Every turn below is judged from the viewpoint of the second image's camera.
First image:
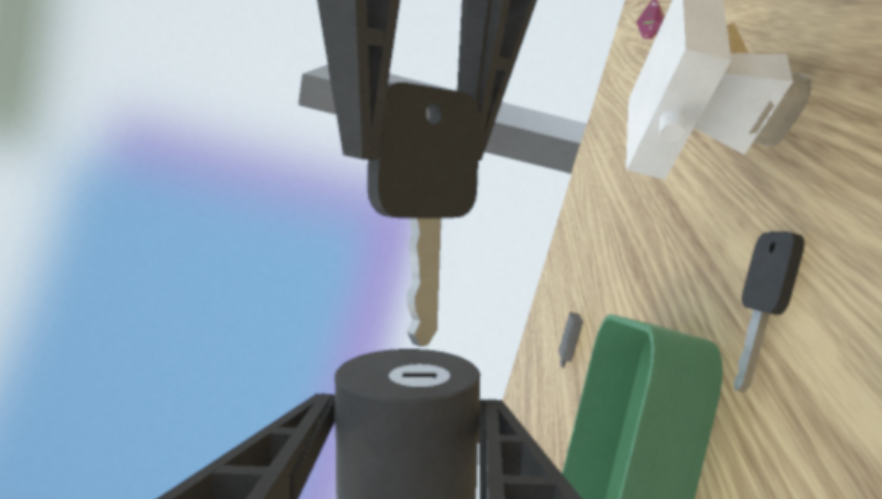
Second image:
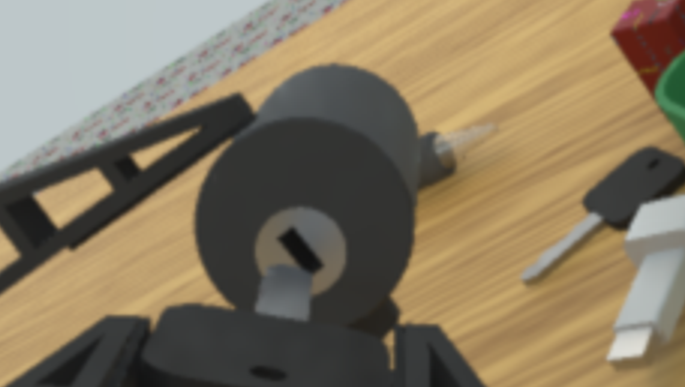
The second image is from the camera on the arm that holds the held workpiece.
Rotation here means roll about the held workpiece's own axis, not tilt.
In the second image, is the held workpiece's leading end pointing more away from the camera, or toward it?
away
